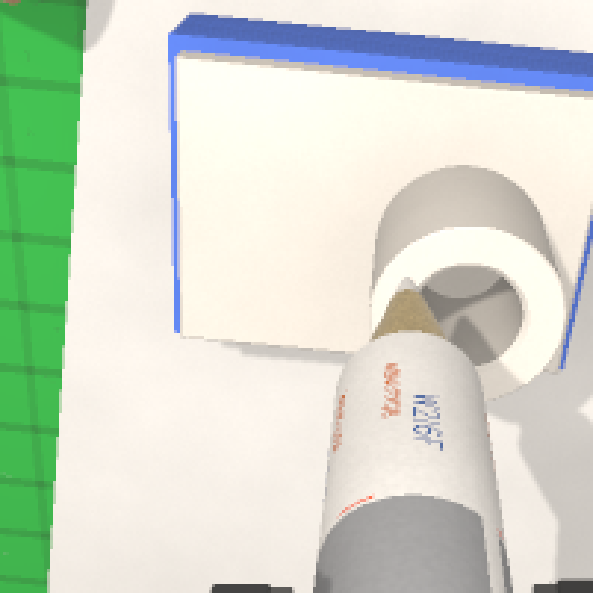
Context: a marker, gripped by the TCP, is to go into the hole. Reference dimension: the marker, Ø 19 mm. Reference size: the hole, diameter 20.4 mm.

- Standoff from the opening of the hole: 1.20 cm
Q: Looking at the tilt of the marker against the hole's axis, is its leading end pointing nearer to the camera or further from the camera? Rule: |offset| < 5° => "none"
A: none
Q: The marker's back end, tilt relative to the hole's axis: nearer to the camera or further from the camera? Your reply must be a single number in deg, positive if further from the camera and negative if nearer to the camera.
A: -2.1
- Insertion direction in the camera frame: [0.03, -0.53, 0.85]
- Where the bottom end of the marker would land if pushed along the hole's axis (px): x=407, y=253
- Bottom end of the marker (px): x=407, y=282
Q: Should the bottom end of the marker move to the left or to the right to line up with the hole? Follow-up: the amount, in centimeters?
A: Right, 1.00 cm
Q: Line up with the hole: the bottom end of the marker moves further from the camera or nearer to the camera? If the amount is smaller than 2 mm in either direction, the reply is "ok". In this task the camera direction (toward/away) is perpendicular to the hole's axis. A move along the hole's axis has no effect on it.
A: Further
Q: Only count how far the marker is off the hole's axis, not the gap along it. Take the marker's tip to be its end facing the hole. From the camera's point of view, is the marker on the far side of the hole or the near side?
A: The near side
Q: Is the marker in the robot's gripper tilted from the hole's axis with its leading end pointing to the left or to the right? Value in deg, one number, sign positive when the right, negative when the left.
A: -0.9
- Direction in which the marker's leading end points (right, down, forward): [0.02, -0.50, 0.87]
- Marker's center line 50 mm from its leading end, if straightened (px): x=404, y=455
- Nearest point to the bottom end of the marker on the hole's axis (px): x=470, y=352
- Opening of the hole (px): x=467, y=320
